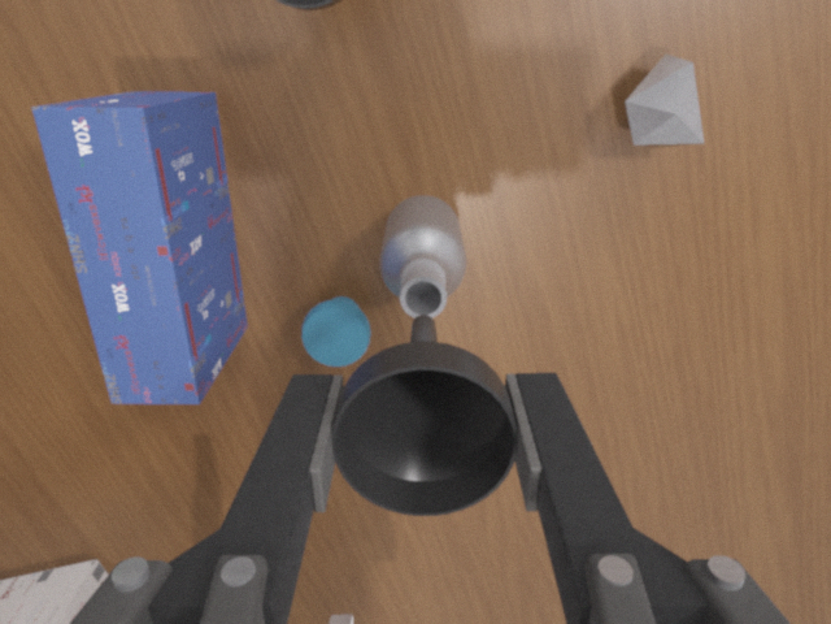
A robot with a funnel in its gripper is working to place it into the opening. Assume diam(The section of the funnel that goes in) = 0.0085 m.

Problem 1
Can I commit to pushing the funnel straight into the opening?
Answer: Yes. It's lined up and straight, so push it straight in.
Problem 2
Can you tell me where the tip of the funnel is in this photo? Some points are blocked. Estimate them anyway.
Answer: [423, 325]
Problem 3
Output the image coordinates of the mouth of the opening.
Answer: [423, 298]
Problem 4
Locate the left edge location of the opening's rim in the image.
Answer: [405, 298]
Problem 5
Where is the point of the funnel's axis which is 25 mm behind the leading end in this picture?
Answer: [424, 369]
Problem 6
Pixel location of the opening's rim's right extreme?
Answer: [441, 298]
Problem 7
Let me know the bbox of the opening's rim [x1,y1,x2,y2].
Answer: [405, 281, 441, 315]
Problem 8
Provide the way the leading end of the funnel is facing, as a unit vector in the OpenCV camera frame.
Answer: [0.01, -0.43, 0.90]
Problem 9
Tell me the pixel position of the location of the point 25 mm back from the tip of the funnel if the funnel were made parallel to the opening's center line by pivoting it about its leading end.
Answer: [424, 369]
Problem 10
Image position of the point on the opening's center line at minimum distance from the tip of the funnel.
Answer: [423, 325]
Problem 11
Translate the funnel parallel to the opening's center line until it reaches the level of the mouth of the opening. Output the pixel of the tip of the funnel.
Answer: [423, 298]
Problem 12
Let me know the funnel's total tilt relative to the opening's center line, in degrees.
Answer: 0
